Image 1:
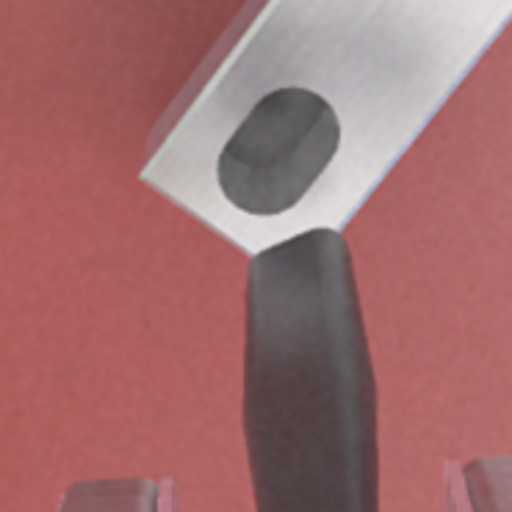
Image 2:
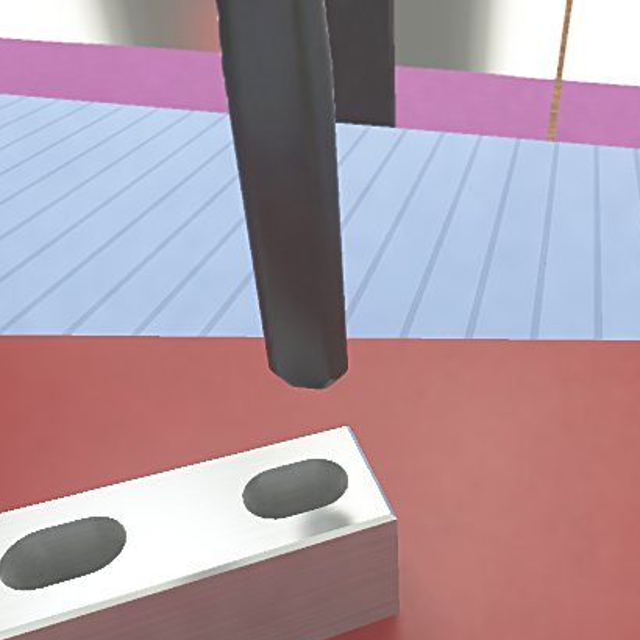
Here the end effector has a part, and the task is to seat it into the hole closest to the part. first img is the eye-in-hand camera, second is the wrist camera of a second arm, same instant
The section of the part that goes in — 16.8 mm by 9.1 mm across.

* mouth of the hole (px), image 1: (278, 152)
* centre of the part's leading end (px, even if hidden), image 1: (297, 256)
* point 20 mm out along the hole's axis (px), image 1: (282, 181)
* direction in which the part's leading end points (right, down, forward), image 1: [0.07, -0.31, 0.95]
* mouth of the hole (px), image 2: (296, 487)
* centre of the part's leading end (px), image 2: (310, 380)
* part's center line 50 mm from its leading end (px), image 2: (283, 129)
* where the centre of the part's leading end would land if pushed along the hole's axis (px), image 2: (319, 452)
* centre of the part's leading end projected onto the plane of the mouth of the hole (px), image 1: (291, 220)
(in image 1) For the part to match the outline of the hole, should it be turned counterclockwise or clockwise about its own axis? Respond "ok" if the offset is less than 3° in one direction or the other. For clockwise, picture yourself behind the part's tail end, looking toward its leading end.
counterclockwise
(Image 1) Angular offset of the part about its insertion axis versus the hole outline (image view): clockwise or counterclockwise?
clockwise
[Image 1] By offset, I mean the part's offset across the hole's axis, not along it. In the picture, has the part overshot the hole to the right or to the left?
It has overshot to the right.
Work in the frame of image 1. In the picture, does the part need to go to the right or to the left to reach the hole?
It needs to go to the left.
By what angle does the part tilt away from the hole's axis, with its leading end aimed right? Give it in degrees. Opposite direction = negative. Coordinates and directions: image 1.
+1
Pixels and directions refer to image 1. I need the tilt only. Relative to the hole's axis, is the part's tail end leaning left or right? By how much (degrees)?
left, 1°
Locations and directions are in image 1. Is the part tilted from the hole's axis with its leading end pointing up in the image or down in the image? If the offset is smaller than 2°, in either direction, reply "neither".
neither
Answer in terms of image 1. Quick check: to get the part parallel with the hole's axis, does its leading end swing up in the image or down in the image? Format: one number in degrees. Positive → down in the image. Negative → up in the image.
+1
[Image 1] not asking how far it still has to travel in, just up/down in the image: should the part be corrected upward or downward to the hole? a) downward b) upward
b
